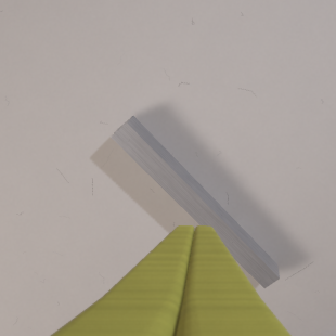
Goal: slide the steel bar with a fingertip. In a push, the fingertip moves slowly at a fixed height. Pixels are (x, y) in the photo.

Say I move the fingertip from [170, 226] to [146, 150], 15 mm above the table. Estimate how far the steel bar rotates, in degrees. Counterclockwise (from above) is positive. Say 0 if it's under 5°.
-9
